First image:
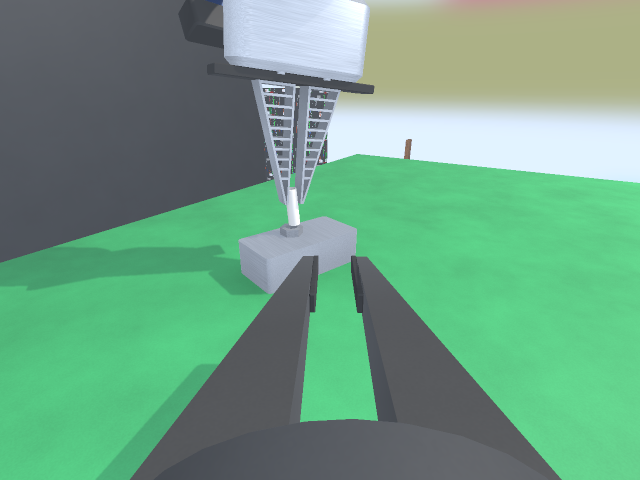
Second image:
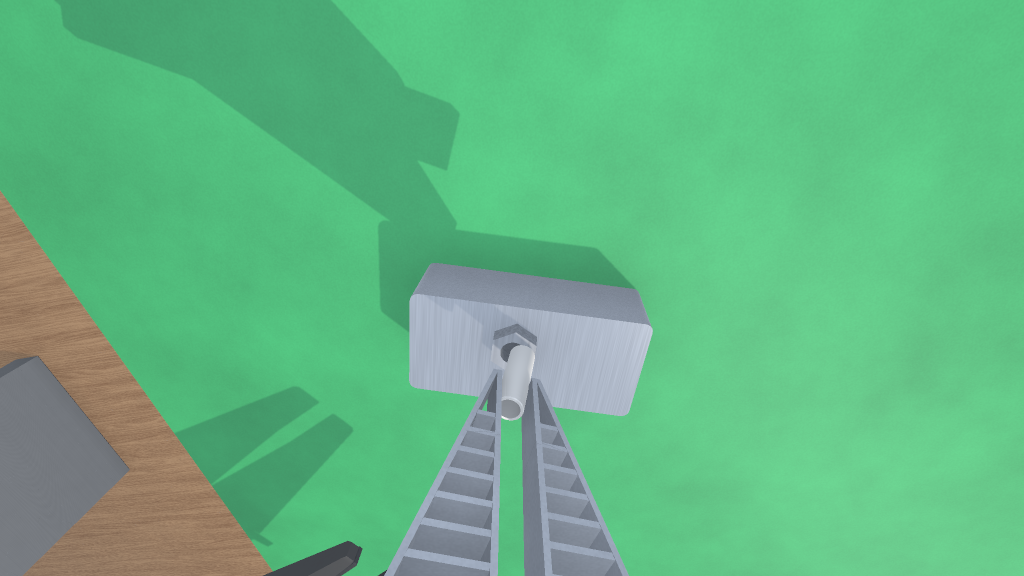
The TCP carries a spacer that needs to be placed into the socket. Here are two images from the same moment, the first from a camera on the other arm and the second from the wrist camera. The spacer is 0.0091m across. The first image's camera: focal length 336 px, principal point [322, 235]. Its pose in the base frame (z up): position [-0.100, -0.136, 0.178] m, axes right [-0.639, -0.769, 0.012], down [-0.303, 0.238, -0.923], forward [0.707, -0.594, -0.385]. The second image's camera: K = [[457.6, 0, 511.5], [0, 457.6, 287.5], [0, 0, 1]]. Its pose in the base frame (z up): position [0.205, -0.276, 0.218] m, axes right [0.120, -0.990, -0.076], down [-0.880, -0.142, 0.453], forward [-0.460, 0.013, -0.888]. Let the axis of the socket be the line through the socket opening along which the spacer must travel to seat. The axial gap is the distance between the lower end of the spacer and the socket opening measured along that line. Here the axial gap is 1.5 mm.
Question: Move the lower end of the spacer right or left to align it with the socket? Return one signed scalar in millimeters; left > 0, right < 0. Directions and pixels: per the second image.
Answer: 3
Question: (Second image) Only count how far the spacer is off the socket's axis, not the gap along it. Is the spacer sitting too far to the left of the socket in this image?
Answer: No
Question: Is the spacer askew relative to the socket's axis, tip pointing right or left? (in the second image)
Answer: right
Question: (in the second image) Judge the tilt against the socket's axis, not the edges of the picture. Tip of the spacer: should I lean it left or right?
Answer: Left.
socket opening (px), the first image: [291, 226]
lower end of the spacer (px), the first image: [294, 223]
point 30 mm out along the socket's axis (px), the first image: [290, 189]
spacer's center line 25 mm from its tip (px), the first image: [291, 193]
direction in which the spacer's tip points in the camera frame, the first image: [0.07, 0.91, 0.42]
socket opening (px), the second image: [513, 353]
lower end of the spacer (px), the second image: [522, 356]
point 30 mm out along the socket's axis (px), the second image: [506, 410]
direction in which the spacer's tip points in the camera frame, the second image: [0.16, -0.42, 0.89]
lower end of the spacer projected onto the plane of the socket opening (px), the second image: [522, 353]
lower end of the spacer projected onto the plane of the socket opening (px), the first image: [294, 225]
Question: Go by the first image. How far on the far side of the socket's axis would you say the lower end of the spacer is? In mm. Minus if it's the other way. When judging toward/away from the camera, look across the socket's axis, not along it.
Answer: 2
